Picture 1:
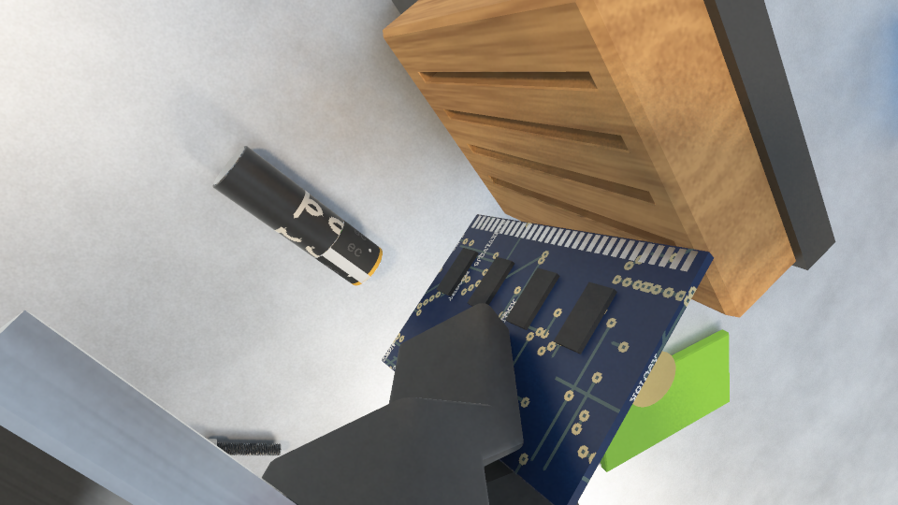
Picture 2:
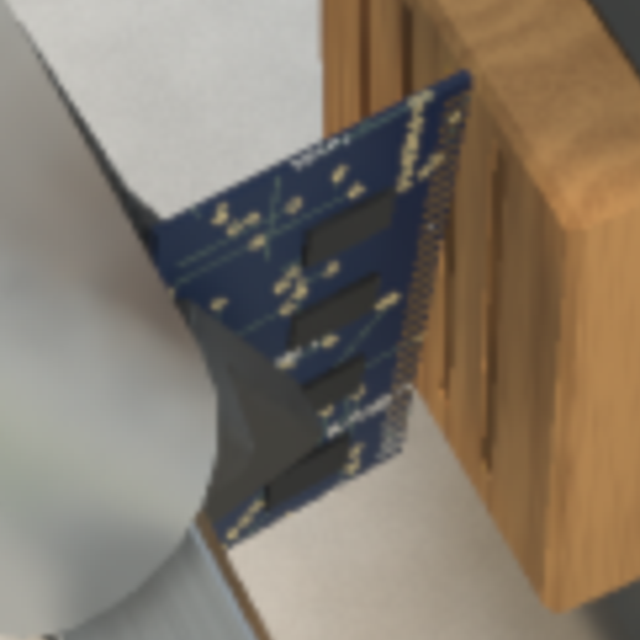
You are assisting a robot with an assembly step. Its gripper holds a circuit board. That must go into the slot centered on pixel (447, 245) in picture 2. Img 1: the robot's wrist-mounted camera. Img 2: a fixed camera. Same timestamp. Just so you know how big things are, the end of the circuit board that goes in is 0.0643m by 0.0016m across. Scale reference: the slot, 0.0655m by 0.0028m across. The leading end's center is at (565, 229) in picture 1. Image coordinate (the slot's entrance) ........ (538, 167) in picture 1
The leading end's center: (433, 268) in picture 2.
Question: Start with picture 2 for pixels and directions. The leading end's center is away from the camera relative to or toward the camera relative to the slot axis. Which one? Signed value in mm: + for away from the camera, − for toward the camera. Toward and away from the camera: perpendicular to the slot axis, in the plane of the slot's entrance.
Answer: -13.8

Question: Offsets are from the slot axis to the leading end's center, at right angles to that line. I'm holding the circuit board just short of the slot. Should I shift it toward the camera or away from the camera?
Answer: I should shift it away from the camera.

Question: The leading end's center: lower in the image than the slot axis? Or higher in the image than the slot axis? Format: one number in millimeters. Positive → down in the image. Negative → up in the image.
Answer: +1.7

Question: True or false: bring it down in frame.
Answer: False

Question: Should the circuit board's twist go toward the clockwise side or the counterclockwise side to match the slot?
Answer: clockwise

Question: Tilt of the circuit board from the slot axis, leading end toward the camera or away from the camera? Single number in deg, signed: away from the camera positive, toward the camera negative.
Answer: +13.8

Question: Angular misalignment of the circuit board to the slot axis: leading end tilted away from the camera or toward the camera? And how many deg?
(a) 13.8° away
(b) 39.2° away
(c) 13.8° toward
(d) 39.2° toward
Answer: a
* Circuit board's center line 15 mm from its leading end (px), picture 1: (526, 293)
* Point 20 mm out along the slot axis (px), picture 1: (468, 230)
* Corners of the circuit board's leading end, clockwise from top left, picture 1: (479, 214), (702, 249), (707, 255), (483, 217)
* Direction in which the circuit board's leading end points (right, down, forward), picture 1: [0.54, -0.82, 0.16]
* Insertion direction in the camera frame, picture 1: [0.73, -0.67, 0.12]
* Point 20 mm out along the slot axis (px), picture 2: (293, 310)
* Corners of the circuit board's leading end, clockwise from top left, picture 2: (465, 74), (474, 83), (403, 445), (395, 436)
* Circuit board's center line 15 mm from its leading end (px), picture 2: (328, 323)
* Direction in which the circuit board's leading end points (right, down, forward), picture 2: [0.80, -0.34, 0.50]
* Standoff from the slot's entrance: 6.4 mm
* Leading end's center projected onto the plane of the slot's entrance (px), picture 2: (483, 247)
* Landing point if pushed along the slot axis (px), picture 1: (588, 208)
